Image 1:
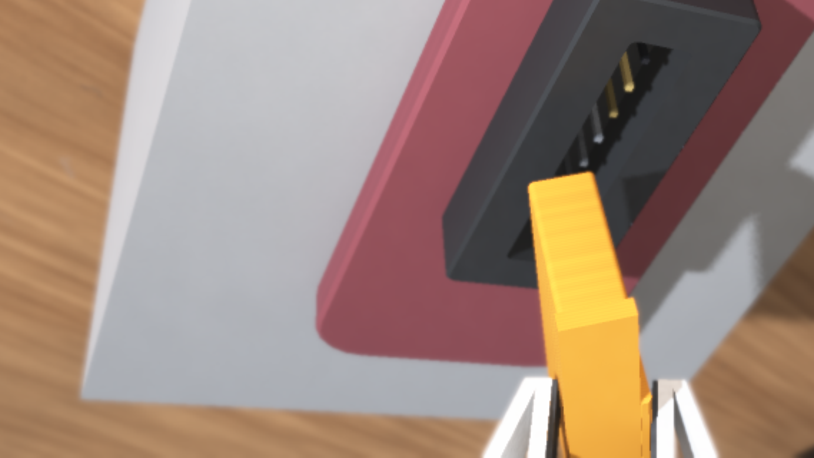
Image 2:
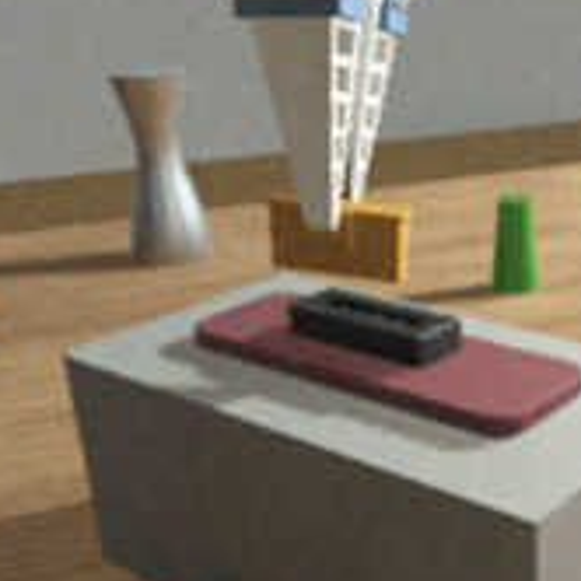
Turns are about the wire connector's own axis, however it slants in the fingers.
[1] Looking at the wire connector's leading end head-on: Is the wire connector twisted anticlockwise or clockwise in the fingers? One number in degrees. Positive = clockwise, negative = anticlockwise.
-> 1
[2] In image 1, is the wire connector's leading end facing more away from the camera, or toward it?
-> Away
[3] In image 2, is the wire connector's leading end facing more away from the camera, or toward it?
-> Away
